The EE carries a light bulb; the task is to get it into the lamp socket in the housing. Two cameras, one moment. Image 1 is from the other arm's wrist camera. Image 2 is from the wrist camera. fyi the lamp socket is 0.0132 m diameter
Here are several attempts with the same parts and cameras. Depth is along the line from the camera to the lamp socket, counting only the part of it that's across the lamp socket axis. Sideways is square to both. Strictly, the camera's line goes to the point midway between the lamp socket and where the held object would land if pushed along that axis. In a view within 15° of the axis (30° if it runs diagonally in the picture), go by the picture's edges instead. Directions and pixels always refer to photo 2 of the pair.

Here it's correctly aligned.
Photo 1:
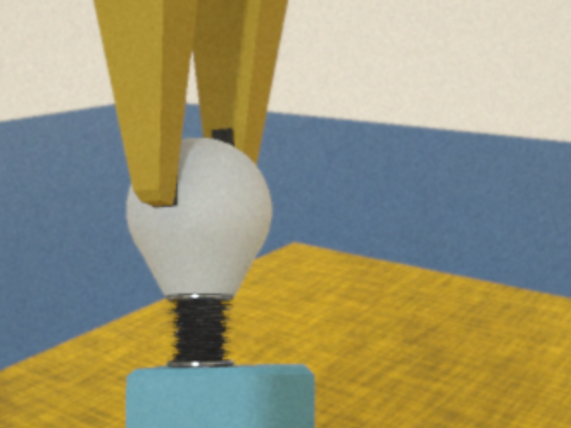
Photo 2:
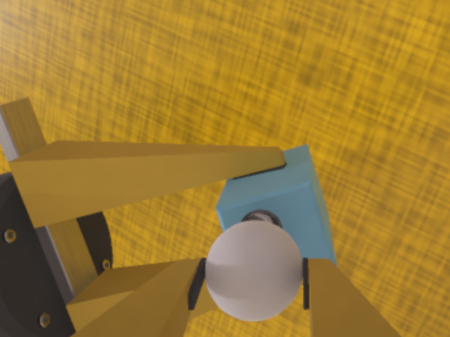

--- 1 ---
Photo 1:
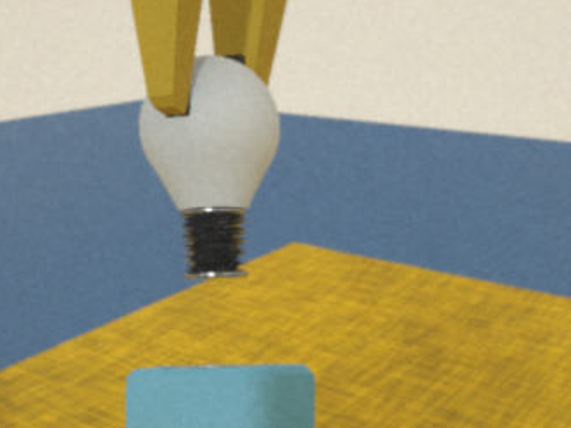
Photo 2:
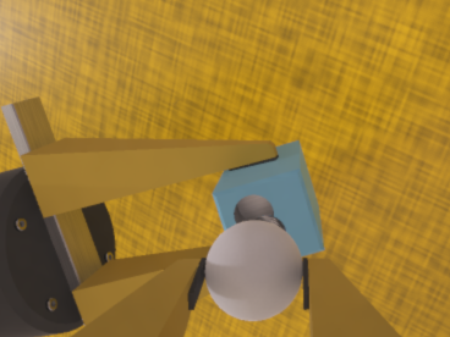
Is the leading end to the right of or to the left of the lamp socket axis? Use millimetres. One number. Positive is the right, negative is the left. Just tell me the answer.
5
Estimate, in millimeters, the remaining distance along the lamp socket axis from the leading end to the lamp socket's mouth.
16 mm

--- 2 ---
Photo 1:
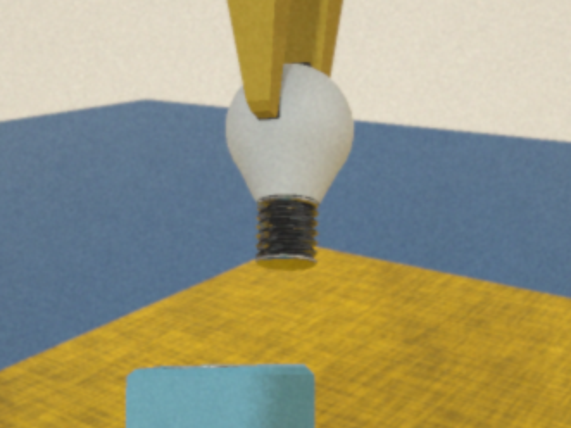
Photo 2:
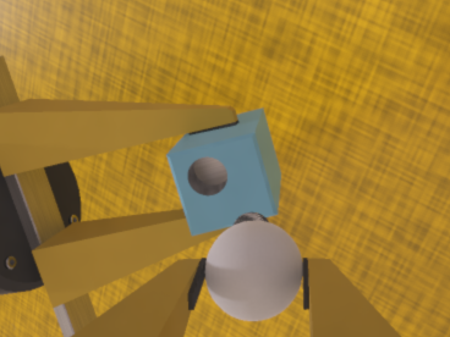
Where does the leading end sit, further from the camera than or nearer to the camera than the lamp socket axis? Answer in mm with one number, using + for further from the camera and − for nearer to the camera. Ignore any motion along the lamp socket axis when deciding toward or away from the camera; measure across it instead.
5
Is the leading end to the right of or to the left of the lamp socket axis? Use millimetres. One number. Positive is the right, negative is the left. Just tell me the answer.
19
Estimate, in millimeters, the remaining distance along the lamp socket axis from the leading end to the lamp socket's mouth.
19 mm

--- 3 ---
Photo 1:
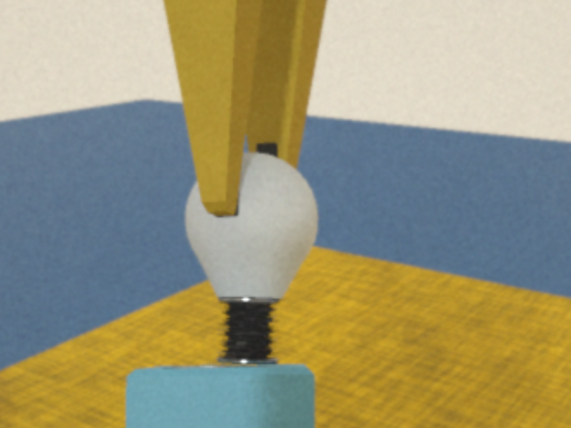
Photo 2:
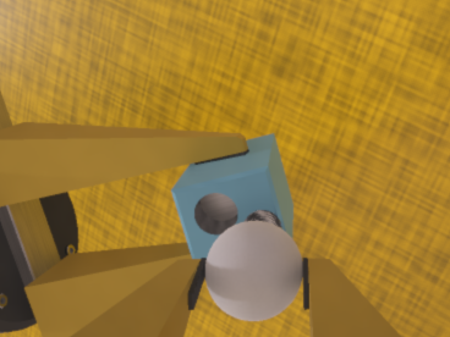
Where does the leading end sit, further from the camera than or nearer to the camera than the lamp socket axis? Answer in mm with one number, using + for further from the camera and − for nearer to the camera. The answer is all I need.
0
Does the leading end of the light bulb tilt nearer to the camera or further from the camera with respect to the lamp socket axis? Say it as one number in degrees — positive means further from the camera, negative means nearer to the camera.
-3.0
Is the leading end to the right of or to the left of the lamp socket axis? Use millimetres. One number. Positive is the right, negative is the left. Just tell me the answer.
14
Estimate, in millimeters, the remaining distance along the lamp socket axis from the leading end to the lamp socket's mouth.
0 mm
